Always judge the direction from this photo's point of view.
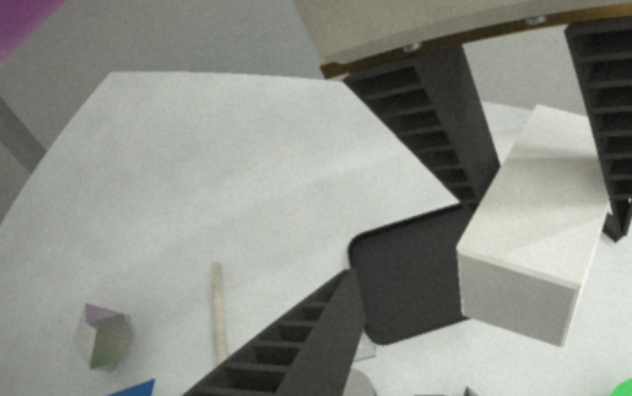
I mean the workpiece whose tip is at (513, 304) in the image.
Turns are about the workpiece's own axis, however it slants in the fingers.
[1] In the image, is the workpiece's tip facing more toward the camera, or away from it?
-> Toward
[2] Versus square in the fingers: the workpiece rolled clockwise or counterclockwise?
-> Clockwise
